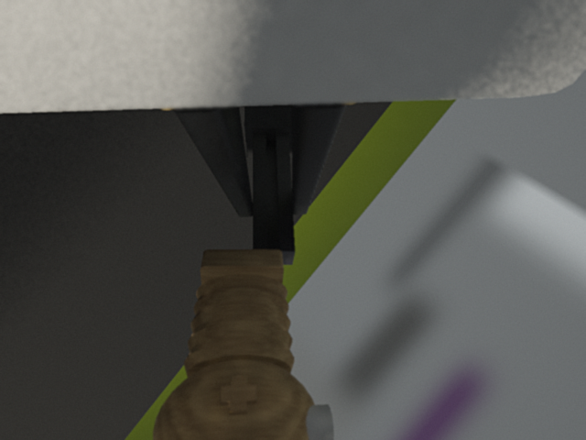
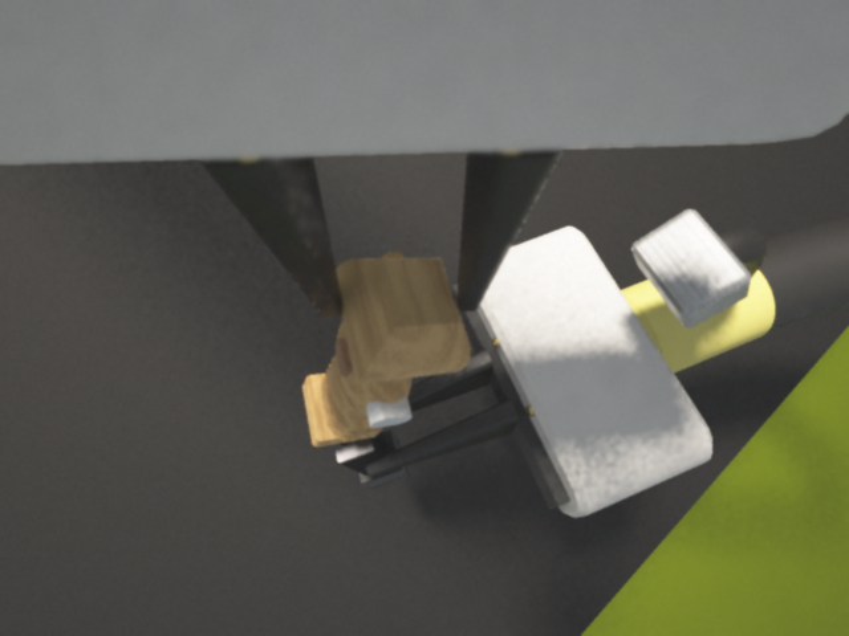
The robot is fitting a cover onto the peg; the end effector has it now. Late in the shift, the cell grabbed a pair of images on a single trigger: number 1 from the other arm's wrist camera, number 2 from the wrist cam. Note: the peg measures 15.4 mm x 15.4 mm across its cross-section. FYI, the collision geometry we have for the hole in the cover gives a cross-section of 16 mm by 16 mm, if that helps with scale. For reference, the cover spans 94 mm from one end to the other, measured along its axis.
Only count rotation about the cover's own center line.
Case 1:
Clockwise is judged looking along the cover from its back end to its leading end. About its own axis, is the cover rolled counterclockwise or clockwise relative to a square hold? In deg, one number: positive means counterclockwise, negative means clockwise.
14
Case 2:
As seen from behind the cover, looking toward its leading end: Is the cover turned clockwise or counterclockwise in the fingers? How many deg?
14° counterclockwise
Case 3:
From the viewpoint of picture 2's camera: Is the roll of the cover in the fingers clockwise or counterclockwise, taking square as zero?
Counterclockwise
